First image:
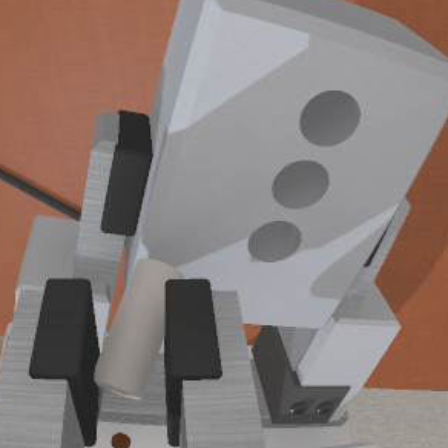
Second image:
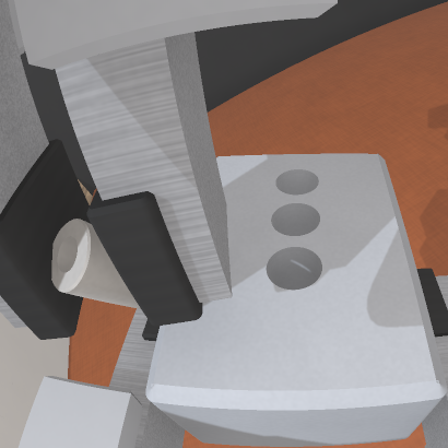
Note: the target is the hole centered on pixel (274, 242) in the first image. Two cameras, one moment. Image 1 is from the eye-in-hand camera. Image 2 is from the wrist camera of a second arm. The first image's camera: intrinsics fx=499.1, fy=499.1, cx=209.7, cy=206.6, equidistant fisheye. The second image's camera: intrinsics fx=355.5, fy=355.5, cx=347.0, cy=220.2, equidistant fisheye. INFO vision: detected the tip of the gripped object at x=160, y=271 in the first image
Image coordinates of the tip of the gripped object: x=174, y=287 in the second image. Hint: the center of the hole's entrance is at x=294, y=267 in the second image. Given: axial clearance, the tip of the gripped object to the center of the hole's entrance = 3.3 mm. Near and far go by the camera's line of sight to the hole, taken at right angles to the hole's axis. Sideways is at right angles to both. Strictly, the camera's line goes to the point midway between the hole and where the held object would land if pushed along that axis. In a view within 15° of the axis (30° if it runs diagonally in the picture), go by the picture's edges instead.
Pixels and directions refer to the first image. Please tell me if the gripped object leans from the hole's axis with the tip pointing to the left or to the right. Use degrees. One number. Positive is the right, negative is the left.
26

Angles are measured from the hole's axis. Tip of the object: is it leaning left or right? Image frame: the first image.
Right.

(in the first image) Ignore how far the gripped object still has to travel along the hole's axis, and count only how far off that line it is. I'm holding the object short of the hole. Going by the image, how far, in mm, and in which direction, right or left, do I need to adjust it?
20.3 mm, right

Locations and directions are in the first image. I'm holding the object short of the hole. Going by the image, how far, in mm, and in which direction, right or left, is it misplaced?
20.3 mm, left

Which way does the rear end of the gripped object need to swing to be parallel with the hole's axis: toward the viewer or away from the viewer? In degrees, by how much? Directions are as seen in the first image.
19° toward

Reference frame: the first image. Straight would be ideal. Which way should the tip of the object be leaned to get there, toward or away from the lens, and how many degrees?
Away from the lens, 19°

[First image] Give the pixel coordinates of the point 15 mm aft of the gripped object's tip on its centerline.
x=130, y=353

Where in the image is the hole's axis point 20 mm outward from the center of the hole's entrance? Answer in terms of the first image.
x=302, y=331

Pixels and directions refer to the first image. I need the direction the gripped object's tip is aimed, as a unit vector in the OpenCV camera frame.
[0.29, -0.83, 0.48]

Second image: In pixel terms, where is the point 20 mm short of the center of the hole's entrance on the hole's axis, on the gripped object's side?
x=287, y=170

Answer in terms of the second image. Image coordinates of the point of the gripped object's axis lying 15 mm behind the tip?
x=106, y=267

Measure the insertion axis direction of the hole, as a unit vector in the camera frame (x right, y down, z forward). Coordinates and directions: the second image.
[-0.05, 0.74, 0.67]

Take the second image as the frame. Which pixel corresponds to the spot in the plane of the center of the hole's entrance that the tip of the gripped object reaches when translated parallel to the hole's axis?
x=180, y=299

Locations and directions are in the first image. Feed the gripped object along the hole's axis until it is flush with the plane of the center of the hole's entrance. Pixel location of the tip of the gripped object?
x=159, y=257

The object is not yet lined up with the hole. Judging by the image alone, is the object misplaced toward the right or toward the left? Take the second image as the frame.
Toward the left

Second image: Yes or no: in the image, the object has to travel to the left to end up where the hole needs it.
No
